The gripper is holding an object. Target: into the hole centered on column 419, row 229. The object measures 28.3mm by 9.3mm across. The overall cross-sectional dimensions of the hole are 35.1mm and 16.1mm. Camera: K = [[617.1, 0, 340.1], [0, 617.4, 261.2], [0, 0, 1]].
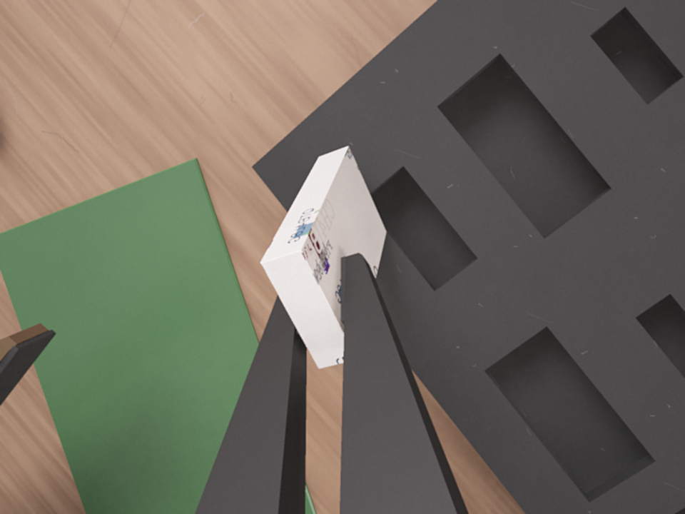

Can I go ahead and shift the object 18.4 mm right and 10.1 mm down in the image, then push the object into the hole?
No. Tilt the object's back end 23.8° up in the image, pivoting on its tip. Turn it 20.1° counterclockwise, as seen from its back end. Then make that move, and slide it straight in.
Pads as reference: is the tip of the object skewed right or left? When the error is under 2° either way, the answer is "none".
none
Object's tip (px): [353, 195]
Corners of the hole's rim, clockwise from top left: [361, 200], [403, 165], [477, 258], [434, 291]
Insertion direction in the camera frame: [0.21, -0.11, 0.97]
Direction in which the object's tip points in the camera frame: [0.17, -0.50, 0.85]
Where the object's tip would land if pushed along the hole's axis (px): [358, 195]
